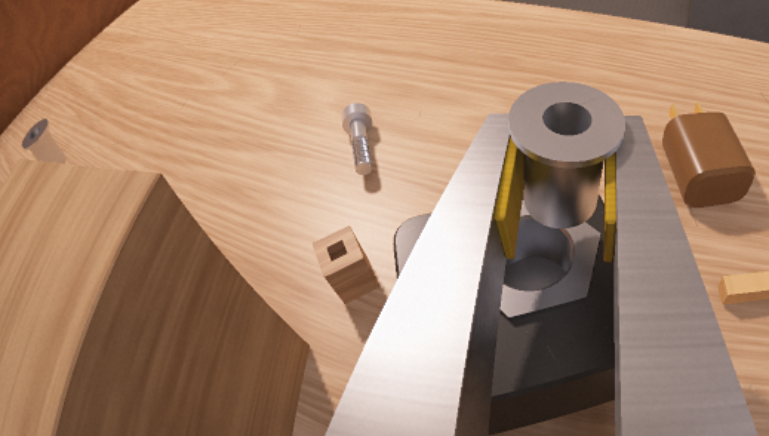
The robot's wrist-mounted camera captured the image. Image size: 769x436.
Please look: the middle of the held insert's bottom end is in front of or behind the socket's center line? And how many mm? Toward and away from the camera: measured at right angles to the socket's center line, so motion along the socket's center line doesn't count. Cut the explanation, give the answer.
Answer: 6 mm behind

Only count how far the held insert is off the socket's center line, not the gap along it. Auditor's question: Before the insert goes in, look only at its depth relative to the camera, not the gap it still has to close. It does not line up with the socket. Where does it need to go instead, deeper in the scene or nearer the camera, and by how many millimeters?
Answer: Nearer the camera, 6 mm

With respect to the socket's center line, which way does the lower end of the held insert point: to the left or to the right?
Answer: left

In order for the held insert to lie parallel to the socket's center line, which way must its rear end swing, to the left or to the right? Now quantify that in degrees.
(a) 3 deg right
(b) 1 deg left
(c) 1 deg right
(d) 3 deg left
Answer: d

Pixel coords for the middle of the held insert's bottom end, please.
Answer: [560, 198]

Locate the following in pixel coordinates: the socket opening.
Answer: [529, 251]

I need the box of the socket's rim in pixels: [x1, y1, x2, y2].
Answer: [488, 217, 571, 287]

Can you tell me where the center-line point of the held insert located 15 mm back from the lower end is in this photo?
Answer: [563, 161]

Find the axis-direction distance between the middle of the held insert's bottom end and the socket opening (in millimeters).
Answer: 16

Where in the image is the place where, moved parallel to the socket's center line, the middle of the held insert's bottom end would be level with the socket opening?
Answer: [560, 231]
